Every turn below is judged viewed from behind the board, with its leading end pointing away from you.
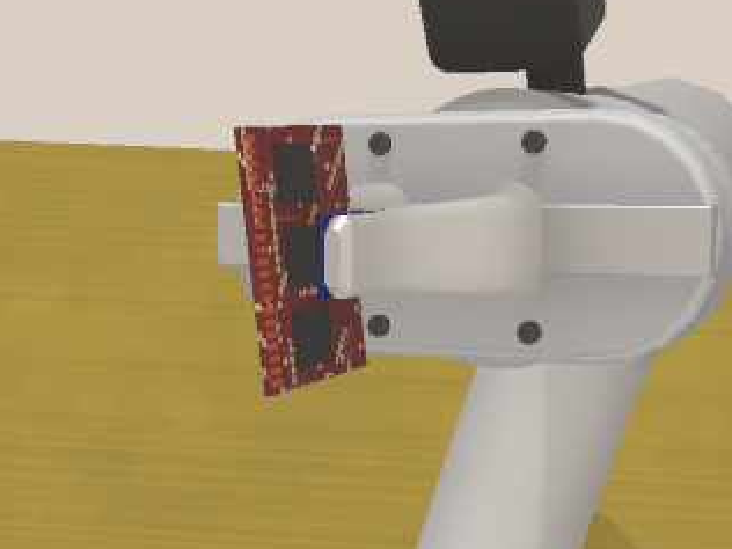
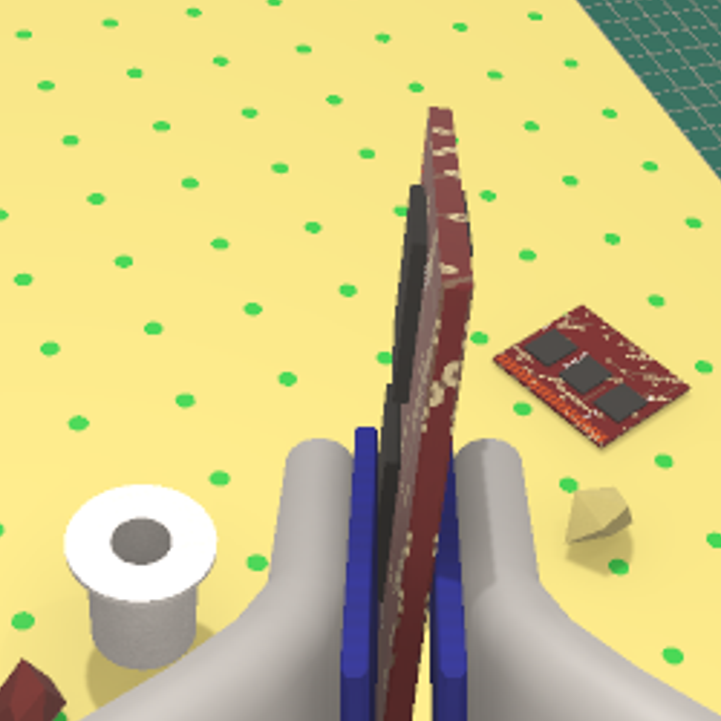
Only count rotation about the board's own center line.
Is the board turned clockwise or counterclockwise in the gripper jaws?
Clockwise
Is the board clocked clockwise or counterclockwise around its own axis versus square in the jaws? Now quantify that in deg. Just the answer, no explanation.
7 deg clockwise
